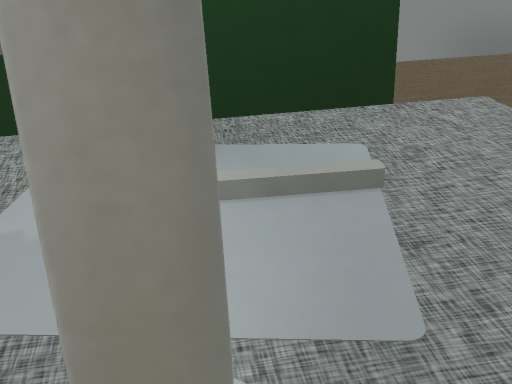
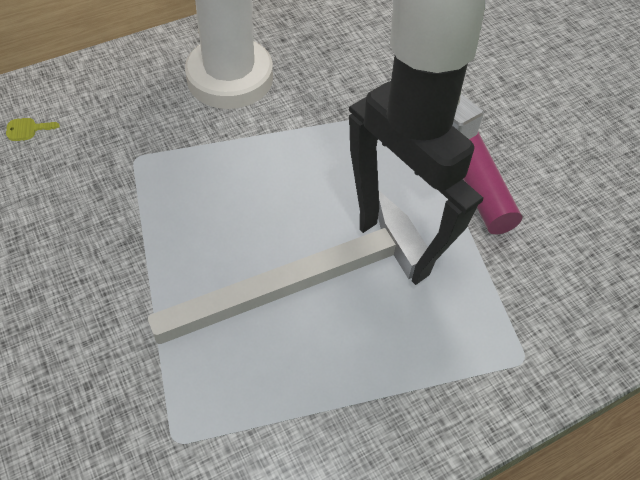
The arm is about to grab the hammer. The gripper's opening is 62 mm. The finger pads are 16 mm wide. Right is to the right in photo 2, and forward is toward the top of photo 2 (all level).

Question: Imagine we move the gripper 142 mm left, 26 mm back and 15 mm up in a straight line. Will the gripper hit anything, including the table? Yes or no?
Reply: No
